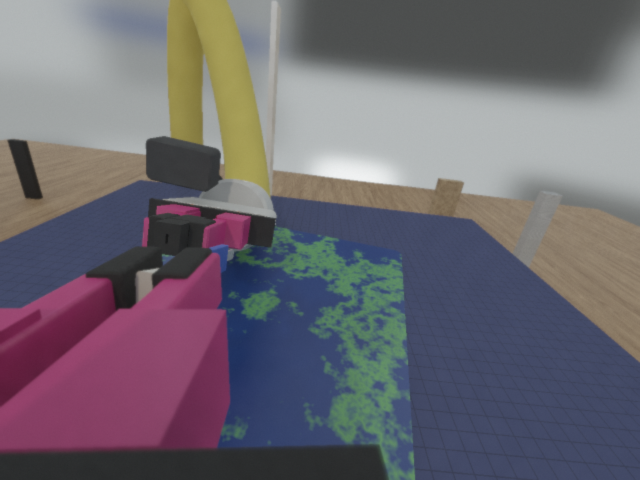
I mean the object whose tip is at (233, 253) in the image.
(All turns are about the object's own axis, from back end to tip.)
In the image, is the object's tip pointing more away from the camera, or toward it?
Away
